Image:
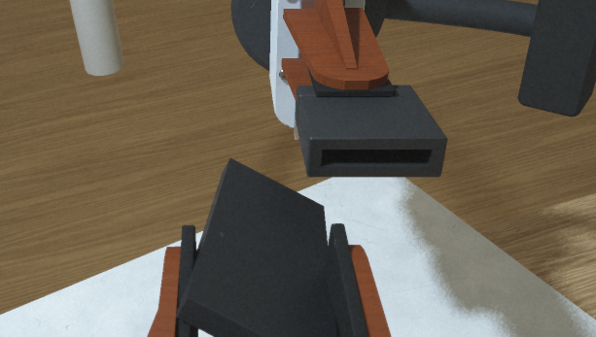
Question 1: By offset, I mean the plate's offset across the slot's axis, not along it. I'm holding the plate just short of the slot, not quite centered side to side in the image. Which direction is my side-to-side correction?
Rightward.

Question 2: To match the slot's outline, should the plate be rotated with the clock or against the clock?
against

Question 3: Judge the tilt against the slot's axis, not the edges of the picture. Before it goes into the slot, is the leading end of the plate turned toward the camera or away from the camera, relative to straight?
away

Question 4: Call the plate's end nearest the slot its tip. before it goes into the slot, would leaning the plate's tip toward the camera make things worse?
no

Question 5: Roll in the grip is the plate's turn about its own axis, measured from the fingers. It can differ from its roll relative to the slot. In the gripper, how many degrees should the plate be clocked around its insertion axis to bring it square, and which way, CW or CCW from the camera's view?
27.3° CCW

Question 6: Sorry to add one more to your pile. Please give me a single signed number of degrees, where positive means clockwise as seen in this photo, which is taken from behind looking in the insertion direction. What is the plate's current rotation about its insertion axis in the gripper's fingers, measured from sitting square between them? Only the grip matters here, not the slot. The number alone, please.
27.3

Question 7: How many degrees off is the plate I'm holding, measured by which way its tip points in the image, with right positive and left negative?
3.0°

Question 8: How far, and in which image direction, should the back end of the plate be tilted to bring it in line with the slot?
3.0° to the right
